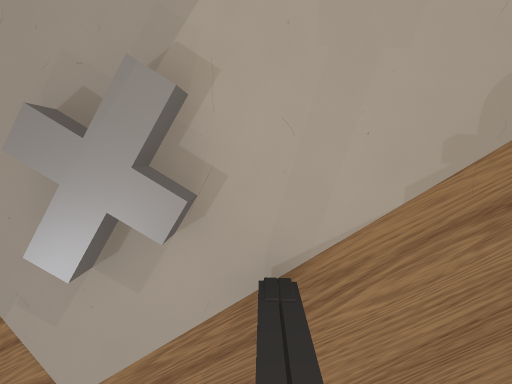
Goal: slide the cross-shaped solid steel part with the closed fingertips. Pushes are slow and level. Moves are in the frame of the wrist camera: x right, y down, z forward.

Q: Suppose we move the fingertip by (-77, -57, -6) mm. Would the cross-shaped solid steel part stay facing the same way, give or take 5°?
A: Yes.
